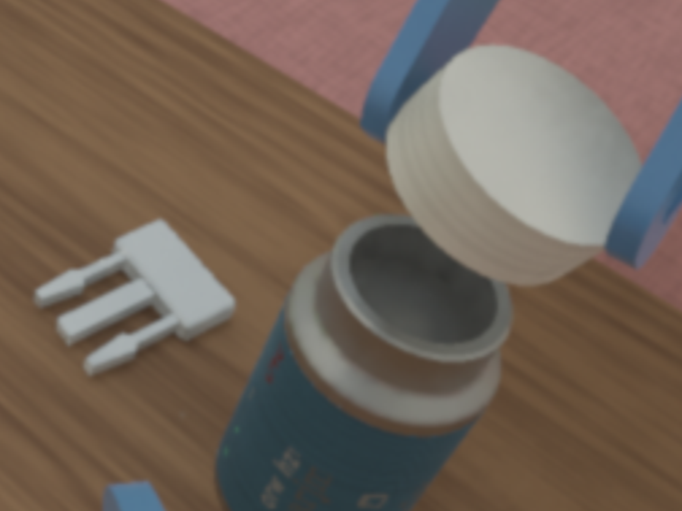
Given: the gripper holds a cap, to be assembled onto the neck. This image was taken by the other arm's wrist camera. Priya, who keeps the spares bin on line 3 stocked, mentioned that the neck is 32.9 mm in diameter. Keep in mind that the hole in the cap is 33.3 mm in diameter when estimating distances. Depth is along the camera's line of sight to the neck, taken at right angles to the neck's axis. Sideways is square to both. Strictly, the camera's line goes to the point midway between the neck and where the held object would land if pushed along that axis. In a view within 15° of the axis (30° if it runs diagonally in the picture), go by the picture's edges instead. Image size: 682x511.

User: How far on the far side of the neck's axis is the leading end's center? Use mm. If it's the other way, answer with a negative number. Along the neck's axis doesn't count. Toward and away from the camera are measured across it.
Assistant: 3.0

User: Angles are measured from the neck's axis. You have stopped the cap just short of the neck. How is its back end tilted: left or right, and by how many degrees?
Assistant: Right, 16°

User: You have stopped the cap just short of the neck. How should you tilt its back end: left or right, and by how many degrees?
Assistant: Left, 16°

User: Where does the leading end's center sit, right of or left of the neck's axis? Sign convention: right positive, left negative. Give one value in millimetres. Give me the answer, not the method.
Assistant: 0.5

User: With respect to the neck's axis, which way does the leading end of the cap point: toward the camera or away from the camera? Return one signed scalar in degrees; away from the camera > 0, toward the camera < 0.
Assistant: 2

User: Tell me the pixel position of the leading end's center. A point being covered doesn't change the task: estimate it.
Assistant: [483, 184]

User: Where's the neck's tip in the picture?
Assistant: [422, 281]

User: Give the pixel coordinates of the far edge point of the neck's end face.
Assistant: [452, 230]

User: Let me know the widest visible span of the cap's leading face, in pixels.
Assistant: 232 px

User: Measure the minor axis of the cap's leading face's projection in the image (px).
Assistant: 144 px

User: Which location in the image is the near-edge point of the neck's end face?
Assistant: [389, 336]

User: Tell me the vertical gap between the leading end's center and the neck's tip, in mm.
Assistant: 25.0 mm

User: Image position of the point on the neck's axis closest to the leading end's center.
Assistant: [474, 192]

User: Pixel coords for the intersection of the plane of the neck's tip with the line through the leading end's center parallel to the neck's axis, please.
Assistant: [431, 273]
